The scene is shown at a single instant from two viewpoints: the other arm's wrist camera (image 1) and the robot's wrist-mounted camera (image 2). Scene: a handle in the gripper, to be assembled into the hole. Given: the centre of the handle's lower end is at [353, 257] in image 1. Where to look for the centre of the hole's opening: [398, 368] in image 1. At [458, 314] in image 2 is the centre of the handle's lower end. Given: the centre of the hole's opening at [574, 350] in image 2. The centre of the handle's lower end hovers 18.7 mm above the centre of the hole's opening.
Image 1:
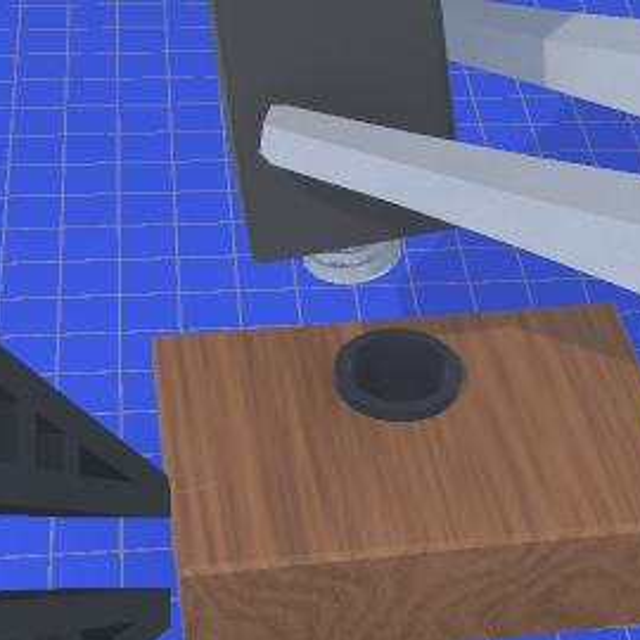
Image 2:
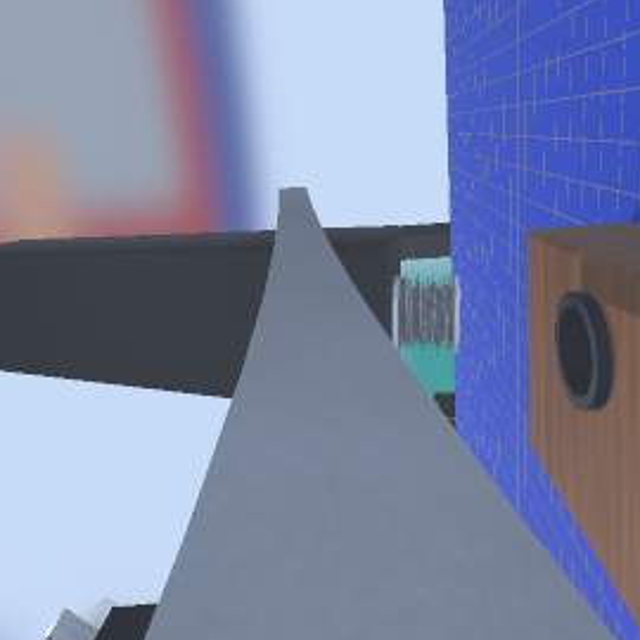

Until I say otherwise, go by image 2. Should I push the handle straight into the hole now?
Not yet. Swing the handle's back end 6° down in the image and 6° toward the camera, pivoting on its leading end. Shift the handle 8 mm down in the image and 5 mm toward the camera. Then slide it straight in.
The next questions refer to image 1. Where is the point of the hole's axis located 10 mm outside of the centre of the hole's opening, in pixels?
[401, 320]
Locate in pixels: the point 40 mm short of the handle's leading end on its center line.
[321, 18]
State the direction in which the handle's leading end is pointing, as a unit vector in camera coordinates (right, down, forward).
[0.09, 0.70, 0.71]
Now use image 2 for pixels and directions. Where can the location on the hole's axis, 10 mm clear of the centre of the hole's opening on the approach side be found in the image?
[515, 353]
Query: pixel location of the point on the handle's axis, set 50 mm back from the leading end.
[218, 306]
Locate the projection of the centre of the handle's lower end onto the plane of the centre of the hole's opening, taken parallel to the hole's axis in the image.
[560, 309]
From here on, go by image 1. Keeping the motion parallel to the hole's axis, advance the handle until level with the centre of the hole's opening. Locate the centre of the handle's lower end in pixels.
[349, 349]
